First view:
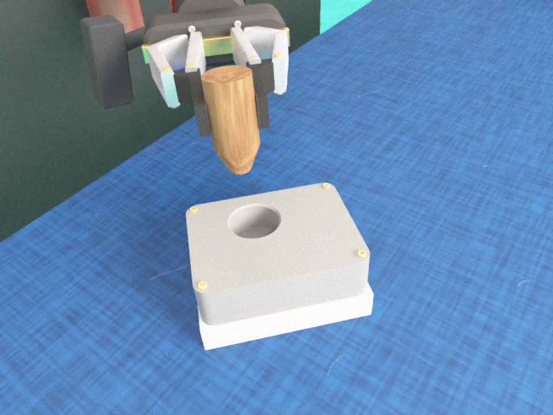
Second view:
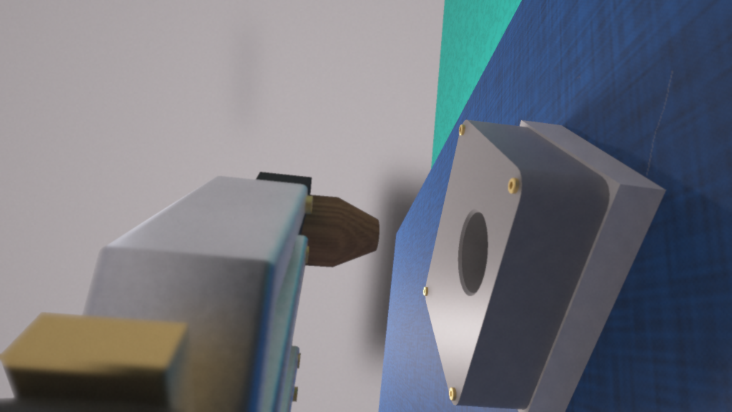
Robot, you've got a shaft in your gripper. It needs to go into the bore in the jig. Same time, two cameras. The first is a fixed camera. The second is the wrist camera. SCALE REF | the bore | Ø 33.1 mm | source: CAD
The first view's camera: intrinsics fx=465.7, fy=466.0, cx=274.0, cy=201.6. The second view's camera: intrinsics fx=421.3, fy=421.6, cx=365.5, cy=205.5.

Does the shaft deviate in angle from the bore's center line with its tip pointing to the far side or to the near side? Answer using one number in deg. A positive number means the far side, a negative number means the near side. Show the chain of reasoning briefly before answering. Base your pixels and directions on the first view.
If it were straight, the shaft would be seen about 57° from end-on
It's seen about 60° from end-on
Its tail end leans 60 - 57 = 3° to the far side, so its tip points to the near side
Answer: -3
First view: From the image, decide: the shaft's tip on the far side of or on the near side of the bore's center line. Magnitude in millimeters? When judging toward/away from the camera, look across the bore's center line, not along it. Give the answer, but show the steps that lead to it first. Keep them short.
The first view: tip at [240, 169], bore at [254, 220]
The second view: tip at [376, 235], bore at [471, 251]
Let g be the gap along the axis, d the offset away from the first view's camera, and s the offset to the right in the first view
s ≈ -4.8 mm
In the first view it looks 31.8 mm out along the axis: 0.77 g + 0.64 d + 0.01 s = 31.8
In the second view it looks 36.6 mm out along the axis: 0.95 g - 0.27 d + 0.19 s = 36.6
Solving: g = 40.0 mm, d = 1.7 mm
Answer: 1.7 mm to the far side
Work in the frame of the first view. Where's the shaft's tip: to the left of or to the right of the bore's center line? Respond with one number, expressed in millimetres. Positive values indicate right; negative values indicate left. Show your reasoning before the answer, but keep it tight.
Tip at [240, 169], bore at [254, 220]
Gap along the axis ≈ 40.1 mm
Pushed straight in, it lands at [246, 219]
Its miss has a component of 7.3 px left
Scale that way ≈ 1.52 px/mm
Offset = 7.3 / 1.52 = 4.8 mm
Answer: -4.8
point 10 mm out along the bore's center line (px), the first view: [253, 208]
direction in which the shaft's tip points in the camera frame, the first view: [0.09, 0.82, 0.56]
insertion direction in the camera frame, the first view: [0.06, 0.79, 0.61]
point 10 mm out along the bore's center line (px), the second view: [447, 249]
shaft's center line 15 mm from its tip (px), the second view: [338, 232]
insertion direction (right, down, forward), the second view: [0.99, 0.10, 0.08]
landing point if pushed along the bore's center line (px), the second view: [475, 244]
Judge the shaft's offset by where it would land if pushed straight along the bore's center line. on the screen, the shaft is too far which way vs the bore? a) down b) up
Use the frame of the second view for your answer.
b
